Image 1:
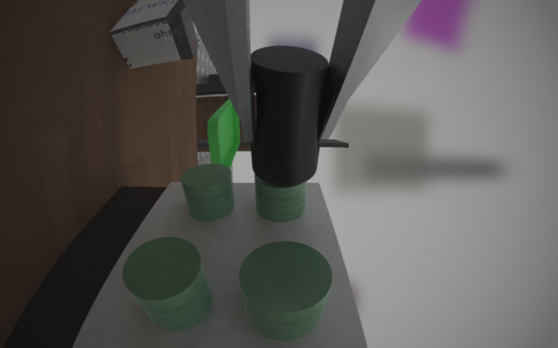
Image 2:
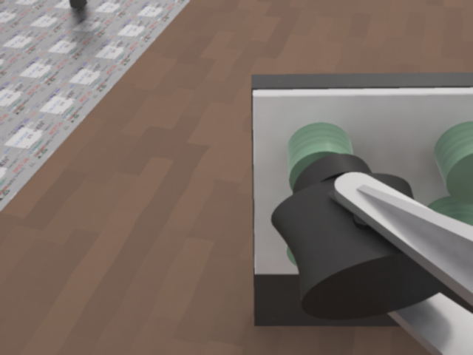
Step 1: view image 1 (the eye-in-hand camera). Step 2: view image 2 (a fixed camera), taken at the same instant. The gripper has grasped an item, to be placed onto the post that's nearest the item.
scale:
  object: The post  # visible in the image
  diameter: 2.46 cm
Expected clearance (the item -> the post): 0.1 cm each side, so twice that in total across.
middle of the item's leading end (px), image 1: [284, 164]
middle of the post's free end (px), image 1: [280, 174]
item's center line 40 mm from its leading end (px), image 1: [287, 74]
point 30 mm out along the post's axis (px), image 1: [281, 109]
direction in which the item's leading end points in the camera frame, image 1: [-0.01, 0.77, 0.64]
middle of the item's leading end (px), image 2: [331, 186]
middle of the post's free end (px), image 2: [323, 179]
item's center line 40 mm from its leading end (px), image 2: [374, 268]
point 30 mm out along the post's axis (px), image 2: [331, 236]
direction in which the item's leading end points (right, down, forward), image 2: [-0.19, -0.60, 0.78]
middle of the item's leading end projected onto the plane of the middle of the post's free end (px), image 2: [330, 175]
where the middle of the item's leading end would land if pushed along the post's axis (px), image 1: [284, 176]
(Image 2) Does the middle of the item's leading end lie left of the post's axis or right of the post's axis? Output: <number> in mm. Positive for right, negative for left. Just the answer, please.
3
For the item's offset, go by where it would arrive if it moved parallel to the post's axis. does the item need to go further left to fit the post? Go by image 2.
yes
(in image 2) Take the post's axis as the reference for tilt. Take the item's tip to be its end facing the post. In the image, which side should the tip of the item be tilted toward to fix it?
Right
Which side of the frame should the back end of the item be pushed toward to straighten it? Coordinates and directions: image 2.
Left
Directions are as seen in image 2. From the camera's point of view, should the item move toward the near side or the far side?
Toward the far side.
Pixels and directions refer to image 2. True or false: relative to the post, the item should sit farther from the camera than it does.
True
